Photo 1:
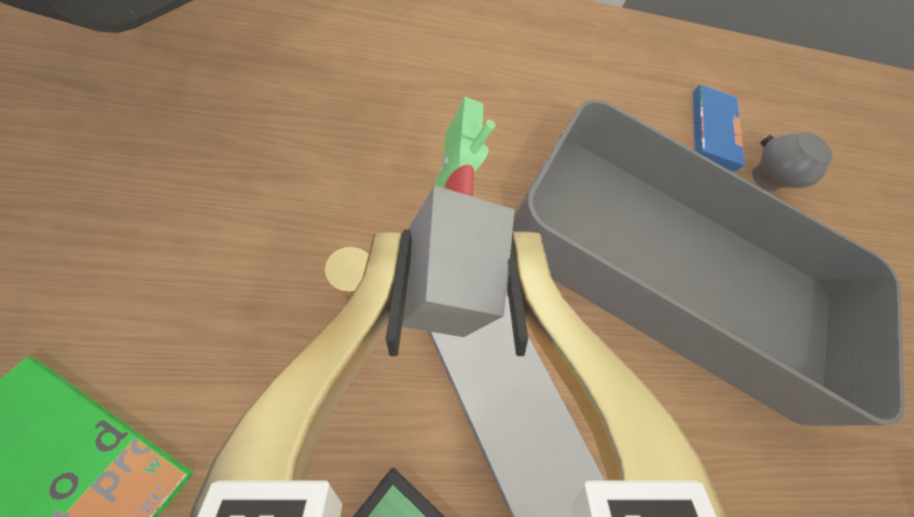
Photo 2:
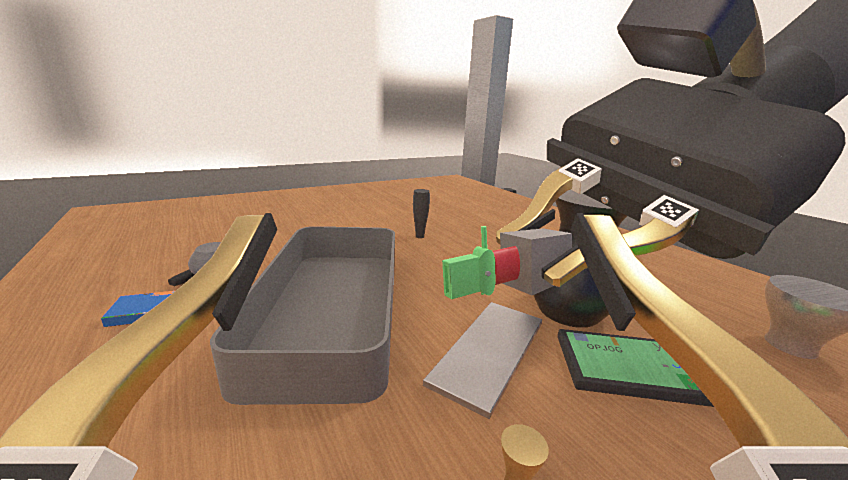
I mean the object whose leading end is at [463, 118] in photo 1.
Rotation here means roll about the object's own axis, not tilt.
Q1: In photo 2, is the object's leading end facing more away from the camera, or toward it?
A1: Toward
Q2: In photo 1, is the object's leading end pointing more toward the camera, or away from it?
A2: Away
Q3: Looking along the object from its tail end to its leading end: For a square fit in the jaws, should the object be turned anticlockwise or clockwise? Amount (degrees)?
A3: Anticlockwise, 22°
